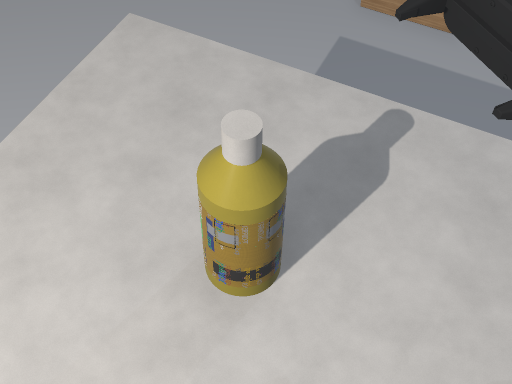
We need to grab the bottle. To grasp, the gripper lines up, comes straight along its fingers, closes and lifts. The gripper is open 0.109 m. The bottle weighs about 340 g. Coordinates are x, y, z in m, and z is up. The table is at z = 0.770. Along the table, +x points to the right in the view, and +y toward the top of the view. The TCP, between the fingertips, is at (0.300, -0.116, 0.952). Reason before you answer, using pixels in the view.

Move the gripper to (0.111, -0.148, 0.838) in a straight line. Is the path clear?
Path of the gripper's tip: (443, 61) to (186, 192)
Height above the table: 0.182 m to 0.068 m
After 0.164 m, a finger hits the bottle at (280, 209).
Answer: No
